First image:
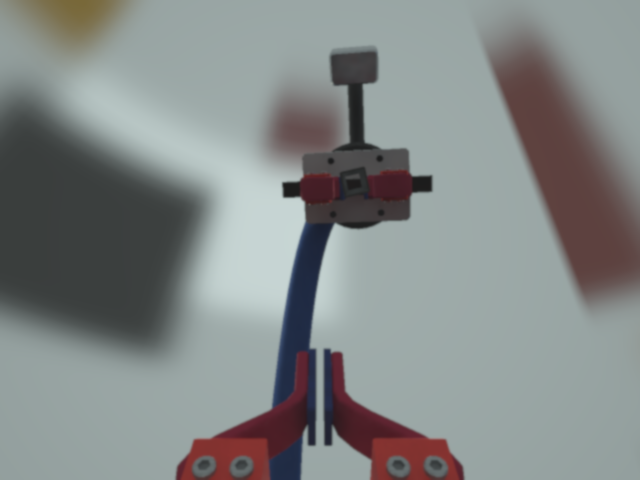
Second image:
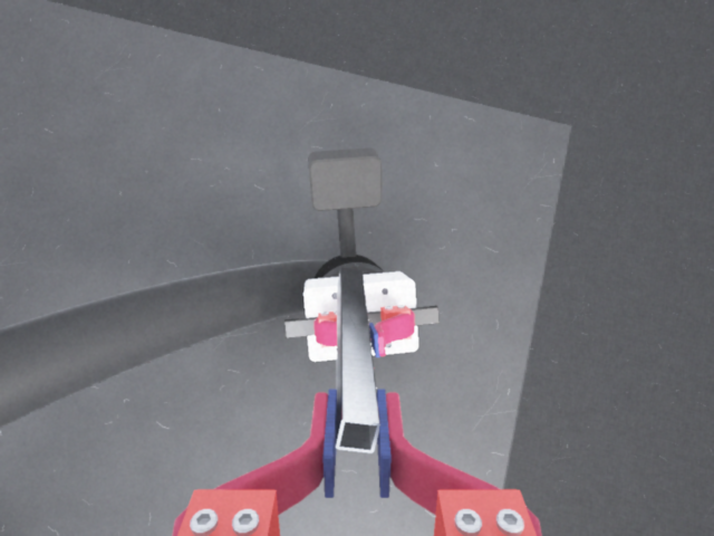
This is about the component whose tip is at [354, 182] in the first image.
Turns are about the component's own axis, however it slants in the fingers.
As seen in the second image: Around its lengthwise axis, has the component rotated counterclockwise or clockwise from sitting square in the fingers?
clockwise

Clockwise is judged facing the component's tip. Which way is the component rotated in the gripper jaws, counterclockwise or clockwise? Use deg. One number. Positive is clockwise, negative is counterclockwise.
-11

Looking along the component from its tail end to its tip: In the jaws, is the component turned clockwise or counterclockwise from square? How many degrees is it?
clockwise, 11 degrees

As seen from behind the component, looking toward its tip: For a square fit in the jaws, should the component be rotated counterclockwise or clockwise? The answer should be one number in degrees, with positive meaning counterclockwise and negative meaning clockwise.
+11
